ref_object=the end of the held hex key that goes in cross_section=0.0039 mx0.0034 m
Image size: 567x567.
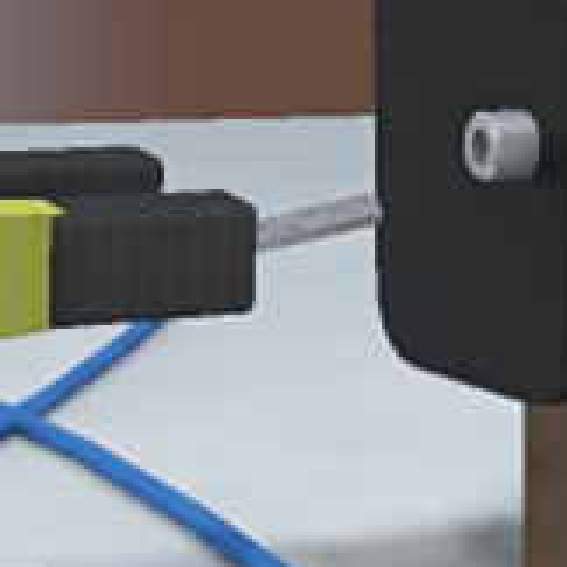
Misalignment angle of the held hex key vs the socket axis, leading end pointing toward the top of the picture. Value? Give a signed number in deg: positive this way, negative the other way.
9
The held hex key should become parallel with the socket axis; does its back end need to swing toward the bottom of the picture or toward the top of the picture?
up
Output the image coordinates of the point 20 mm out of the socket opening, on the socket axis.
(323, 154)
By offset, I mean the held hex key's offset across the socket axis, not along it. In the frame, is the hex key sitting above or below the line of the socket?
Below
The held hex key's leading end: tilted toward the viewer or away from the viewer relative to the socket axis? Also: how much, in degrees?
away, 1°
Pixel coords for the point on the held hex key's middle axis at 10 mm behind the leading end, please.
(299, 226)
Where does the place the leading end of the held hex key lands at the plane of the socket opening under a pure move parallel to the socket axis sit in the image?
(442, 203)
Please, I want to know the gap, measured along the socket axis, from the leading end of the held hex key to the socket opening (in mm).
9 mm
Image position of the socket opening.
(480, 146)
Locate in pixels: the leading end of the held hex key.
(374, 208)
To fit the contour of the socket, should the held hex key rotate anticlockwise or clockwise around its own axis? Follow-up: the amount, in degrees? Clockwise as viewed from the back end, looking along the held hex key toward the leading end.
Unclear from this view: somewhere between 30° clockwise and 19° anticlockwise. A closer look or another angle would help.
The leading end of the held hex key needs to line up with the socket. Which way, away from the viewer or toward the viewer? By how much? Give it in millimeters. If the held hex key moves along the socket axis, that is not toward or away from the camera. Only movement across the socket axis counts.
toward, 10 mm
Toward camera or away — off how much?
10 mm away from the camera.
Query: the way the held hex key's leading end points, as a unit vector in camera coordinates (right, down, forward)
[0.82, -0.23, 0.52]
